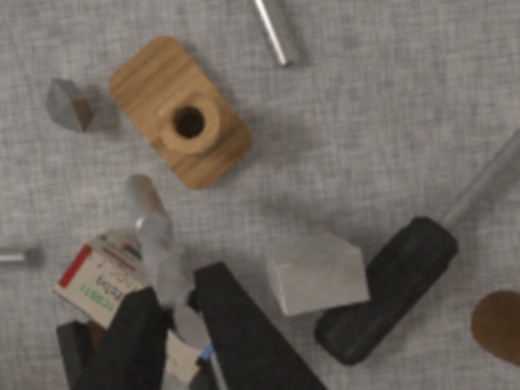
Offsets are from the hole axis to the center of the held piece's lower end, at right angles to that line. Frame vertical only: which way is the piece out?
Toward the bottom
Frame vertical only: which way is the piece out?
Toward the bottom
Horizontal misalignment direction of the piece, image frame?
left
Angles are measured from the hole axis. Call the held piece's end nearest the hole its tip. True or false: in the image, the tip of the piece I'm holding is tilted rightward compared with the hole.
False
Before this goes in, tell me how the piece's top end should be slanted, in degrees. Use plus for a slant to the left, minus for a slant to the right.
+10°
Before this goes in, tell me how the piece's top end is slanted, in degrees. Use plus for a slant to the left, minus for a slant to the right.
-10°
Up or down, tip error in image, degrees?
Up 11°
